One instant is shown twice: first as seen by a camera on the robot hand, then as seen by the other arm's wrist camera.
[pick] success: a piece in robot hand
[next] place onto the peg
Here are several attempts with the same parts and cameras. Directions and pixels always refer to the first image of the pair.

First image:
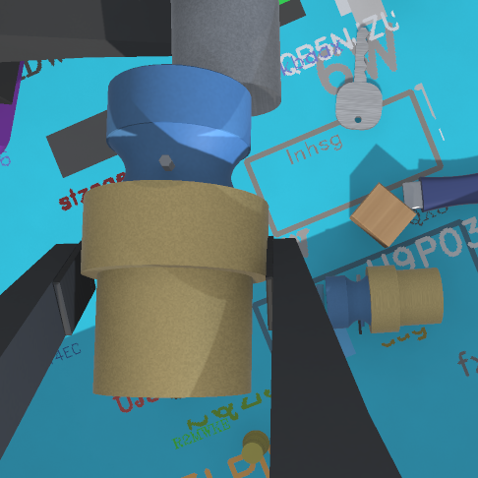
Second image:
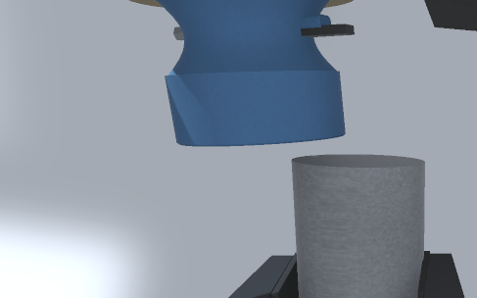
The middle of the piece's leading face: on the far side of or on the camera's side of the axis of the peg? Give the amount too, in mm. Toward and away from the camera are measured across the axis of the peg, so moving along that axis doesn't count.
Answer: 13.8 mm to the camera's side

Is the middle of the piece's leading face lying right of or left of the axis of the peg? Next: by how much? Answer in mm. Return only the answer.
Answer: 10.1 mm left

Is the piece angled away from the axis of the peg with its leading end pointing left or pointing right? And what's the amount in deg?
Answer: 2° right
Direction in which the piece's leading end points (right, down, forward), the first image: [0.01, -1.00, 0.09]

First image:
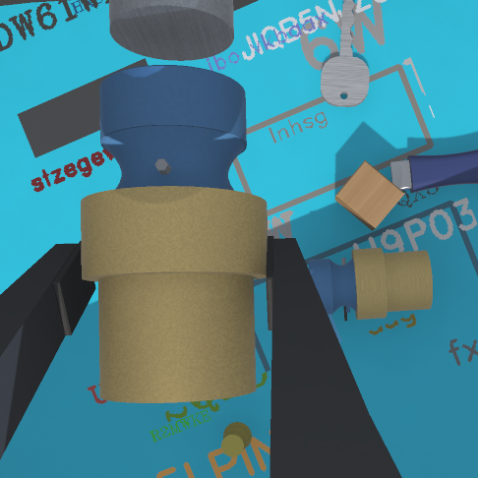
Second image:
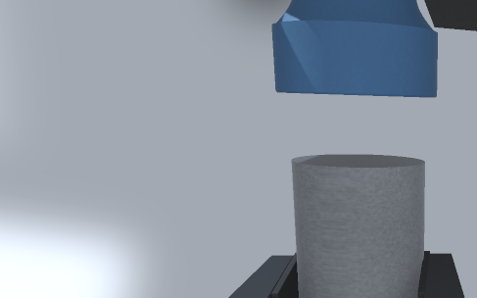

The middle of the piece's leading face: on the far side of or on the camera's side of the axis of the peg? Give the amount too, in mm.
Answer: 0.0 mm

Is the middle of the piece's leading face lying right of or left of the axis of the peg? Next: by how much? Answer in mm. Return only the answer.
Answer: 0.0 mm

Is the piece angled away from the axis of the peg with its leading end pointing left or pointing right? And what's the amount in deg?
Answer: 0°
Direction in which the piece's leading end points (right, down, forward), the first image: [-0.02, -1.00, 0.03]

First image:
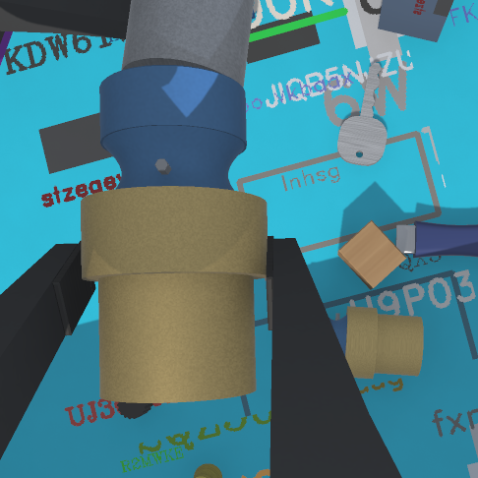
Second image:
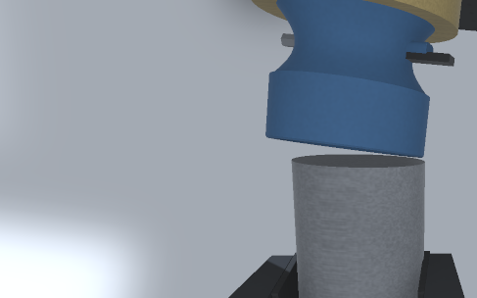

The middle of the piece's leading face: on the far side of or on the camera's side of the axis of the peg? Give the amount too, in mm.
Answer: 1.8 mm to the camera's side

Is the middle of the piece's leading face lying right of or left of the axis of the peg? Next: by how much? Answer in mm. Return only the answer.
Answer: 1.6 mm left

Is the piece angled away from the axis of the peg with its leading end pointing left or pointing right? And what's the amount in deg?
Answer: 8° left
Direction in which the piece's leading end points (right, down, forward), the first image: [-0.02, -1.00, 0.03]

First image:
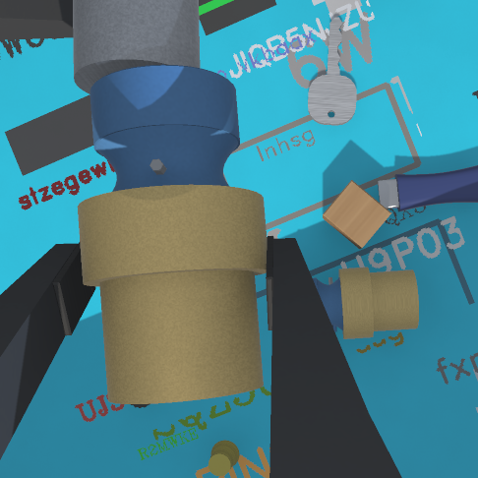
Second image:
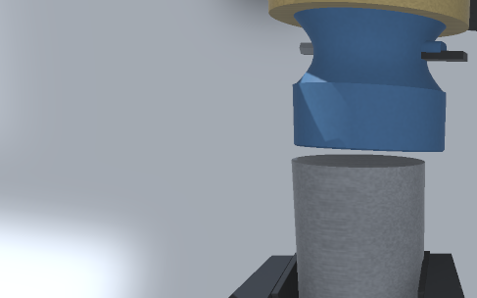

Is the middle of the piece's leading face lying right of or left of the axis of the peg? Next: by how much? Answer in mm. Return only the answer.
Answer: 5.1 mm right

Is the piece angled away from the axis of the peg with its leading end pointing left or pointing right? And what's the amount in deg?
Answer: 3° left
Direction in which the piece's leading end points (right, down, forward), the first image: [-0.08, -1.00, 0.03]
